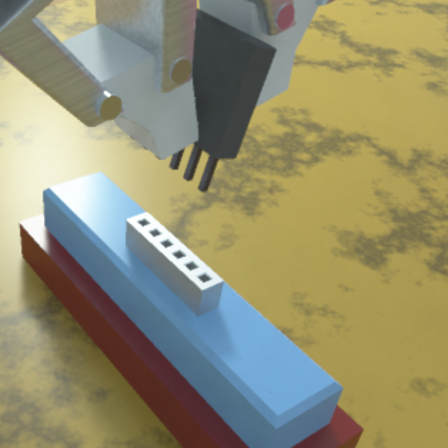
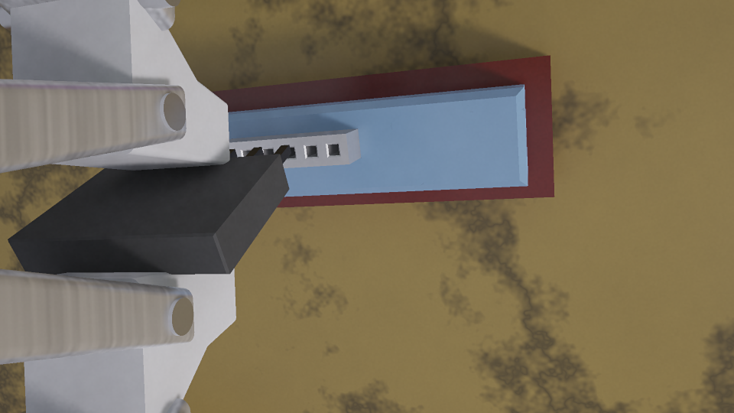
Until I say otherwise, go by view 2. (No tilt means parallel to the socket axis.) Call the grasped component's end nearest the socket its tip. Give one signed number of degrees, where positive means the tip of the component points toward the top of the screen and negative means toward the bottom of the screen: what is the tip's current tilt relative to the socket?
16
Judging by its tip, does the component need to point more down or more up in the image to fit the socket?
down
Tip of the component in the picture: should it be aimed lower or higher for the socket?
lower
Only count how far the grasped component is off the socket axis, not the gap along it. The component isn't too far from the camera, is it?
No, it isn't.
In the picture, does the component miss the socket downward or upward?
It misses upward in the picture.
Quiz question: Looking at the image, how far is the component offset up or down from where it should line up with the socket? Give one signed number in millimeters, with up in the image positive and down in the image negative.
+3.7 mm
